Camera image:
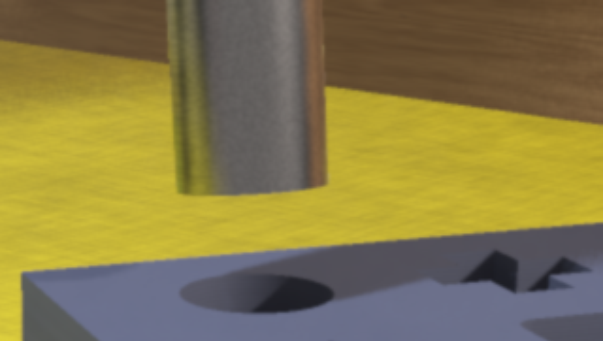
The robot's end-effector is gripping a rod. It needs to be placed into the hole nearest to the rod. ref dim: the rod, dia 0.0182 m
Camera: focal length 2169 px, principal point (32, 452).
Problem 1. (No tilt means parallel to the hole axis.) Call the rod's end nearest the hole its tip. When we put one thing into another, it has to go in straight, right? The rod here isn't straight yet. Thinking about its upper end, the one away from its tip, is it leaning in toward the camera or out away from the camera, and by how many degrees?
Out away from the camera, 7 degrees.
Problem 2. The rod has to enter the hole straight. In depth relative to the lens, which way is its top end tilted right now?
Away from the lens
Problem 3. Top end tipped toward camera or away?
away
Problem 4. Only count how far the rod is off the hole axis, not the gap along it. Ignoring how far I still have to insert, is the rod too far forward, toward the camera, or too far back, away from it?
It's too far back.
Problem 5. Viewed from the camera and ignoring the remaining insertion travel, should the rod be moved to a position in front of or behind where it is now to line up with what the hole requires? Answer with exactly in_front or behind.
in_front
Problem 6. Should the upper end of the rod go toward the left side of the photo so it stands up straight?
No
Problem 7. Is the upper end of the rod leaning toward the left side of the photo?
Yes
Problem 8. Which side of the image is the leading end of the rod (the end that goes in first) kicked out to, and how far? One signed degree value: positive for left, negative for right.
-4°
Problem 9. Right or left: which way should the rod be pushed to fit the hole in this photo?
It should be pushed to the right.
